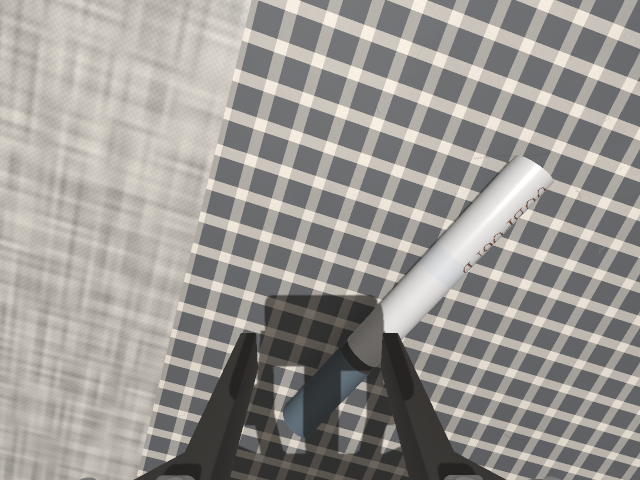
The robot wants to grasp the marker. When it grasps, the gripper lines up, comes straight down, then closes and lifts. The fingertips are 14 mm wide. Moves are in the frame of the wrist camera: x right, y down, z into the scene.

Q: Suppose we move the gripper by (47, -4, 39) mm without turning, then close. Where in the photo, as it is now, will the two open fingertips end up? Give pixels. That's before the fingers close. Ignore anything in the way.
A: (383, 314) and (476, 314)

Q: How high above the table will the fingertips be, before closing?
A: 0 mm

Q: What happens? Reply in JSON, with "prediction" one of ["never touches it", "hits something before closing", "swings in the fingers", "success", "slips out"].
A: {"prediction": "hits something before closing"}

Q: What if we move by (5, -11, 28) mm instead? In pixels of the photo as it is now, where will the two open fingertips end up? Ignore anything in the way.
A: (281, 302) and (382, 302)
